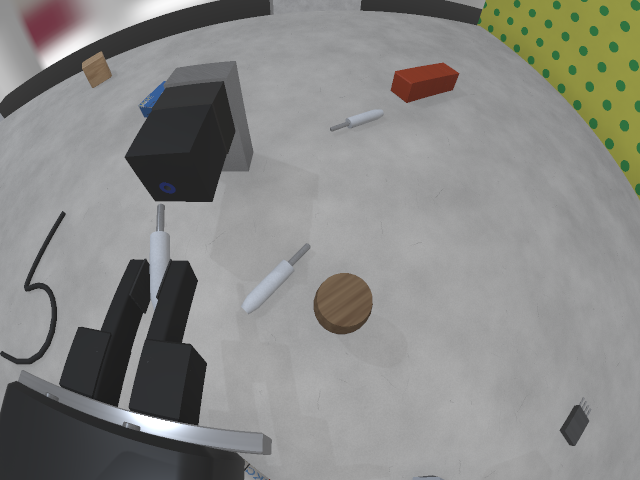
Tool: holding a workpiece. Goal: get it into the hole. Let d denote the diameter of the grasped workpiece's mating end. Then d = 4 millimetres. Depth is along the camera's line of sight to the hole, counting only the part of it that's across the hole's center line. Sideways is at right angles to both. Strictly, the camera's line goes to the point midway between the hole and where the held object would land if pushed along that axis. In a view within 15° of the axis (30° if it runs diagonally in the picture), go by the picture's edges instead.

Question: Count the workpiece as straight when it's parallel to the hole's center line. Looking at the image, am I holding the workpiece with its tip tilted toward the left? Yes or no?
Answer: Yes
